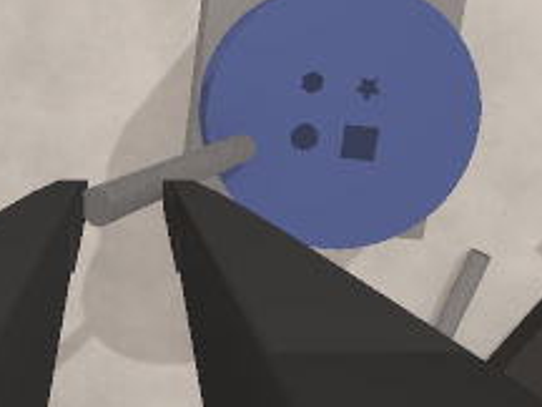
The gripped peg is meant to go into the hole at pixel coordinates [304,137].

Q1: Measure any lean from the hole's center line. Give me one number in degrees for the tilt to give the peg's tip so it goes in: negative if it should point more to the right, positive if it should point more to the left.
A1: +34°
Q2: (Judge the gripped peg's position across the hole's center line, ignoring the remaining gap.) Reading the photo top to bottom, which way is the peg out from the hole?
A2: Toward the bottom
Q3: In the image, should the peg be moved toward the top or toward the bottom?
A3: Top
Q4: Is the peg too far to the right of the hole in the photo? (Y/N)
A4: N
